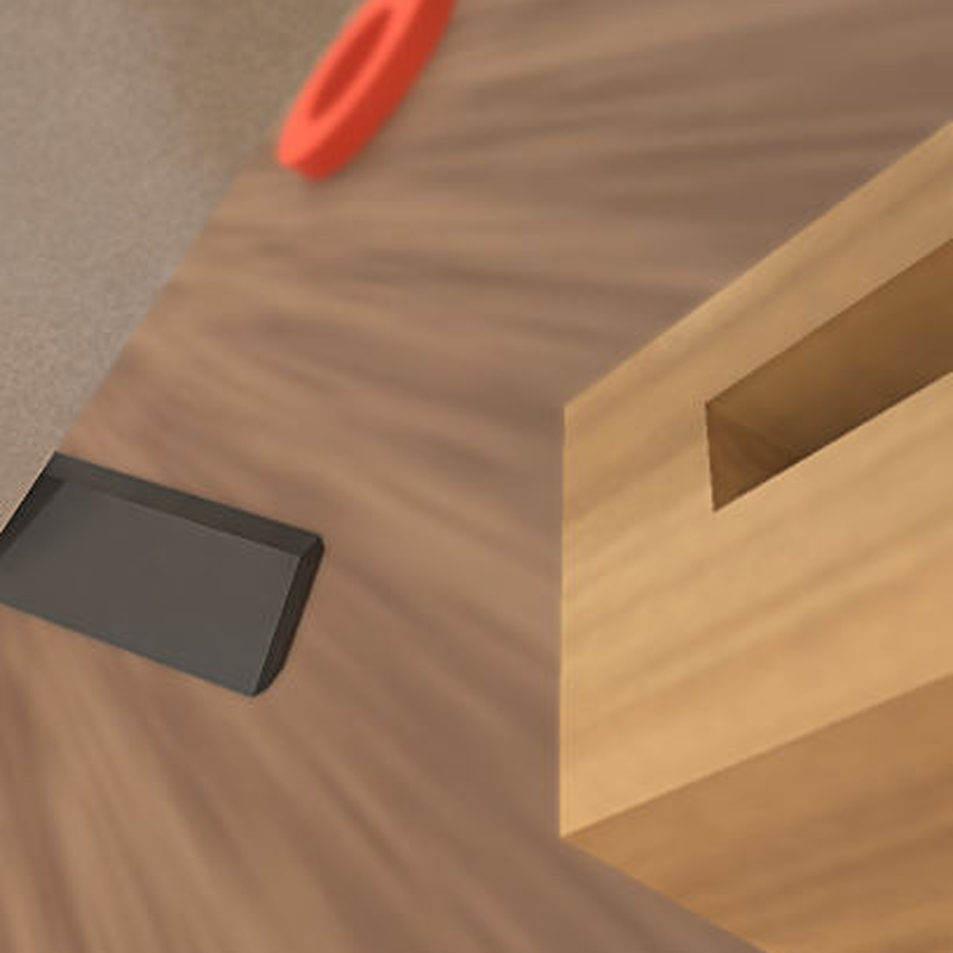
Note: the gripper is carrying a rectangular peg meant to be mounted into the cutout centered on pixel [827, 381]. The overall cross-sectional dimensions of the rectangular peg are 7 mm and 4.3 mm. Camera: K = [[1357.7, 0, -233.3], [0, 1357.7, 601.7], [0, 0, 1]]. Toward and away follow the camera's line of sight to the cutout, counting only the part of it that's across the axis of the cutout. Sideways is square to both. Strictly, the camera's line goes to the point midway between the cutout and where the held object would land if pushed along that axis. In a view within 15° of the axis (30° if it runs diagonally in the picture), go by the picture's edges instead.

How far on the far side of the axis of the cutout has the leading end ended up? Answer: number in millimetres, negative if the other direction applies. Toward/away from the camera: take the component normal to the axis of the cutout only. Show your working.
Leading end at [297, 619], cutout at [827, 381]
Gap along the axis ≈ 1.8 mm
Pushed straight in, it lands at [331, 638]
Its miss has a component of 227.2 px farther from the camera
Scale that way ≈ 13.76 px/mm
Offset = 227.2 / 13.76 = 16.5 mm
=> +16.5
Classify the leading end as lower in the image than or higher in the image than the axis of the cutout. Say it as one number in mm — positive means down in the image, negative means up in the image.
+16.3
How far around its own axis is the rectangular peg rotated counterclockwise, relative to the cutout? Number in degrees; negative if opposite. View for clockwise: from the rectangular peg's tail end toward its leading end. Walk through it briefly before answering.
Across its leading end, its midline runs from [276, 678] to [318, 558]
Matched to the cutout, that would run from [285, 663] to [309, 572]
So it's rolled about 26° counterclockwise
=> +26
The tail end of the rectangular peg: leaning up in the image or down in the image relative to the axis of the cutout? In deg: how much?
Down, 15 degrees
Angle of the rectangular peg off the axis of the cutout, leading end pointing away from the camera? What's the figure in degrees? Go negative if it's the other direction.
-28
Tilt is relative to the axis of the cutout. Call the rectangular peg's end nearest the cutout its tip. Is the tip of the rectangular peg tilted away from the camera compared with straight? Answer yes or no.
no
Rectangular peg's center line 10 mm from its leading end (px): [91, 548]
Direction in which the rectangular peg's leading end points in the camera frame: [0.83, 0.34, -0.44]
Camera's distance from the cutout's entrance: 5.2 cm
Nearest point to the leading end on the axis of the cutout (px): [778, 351]
